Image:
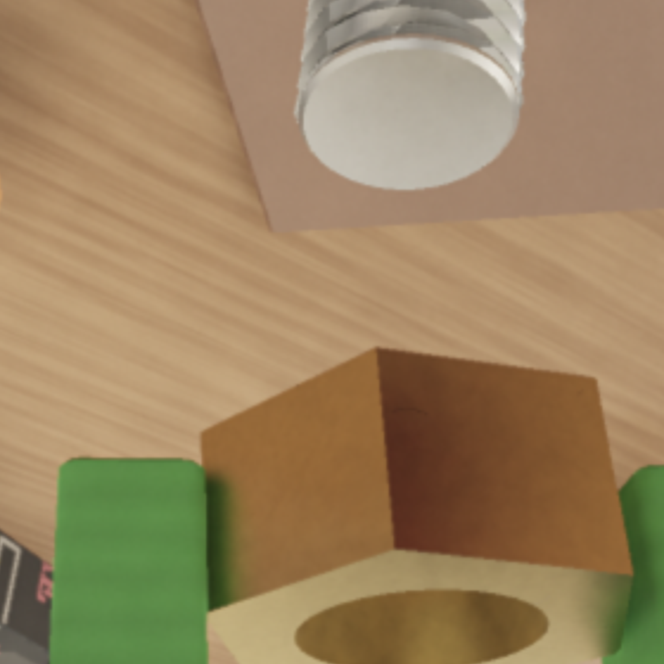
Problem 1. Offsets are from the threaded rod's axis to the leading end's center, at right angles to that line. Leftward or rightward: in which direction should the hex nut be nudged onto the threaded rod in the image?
Leftward
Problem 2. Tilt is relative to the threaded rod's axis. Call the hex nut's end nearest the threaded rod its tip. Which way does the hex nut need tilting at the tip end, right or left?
Right
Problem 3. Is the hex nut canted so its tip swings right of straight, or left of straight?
Left
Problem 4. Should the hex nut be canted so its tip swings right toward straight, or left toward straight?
Right
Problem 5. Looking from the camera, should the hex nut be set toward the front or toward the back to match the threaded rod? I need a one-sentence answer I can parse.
It should be set toward the front.
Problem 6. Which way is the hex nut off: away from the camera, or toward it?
away
